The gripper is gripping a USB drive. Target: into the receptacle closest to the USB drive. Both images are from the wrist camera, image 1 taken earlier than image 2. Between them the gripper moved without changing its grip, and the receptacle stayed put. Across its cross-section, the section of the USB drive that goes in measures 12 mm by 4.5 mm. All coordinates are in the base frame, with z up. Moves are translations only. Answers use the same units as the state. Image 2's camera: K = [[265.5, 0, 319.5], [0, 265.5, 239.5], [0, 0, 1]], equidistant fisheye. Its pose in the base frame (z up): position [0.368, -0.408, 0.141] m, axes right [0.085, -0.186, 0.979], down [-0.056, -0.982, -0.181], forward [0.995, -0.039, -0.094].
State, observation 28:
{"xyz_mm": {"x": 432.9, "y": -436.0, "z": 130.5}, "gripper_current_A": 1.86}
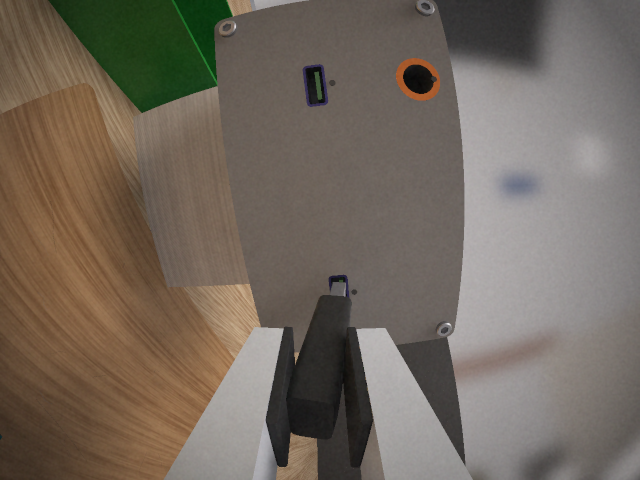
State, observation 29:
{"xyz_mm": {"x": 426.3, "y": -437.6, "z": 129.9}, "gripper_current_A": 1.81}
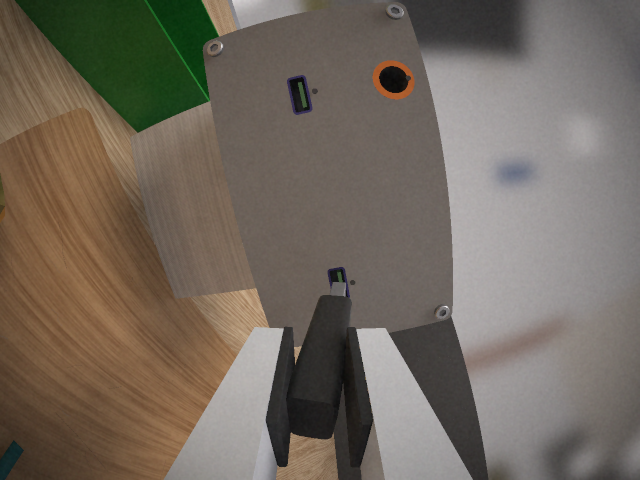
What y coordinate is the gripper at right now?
-437.6 mm
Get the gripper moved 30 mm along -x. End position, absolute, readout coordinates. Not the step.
{"x": 396.3, "y": -437.6, "z": 129.9}
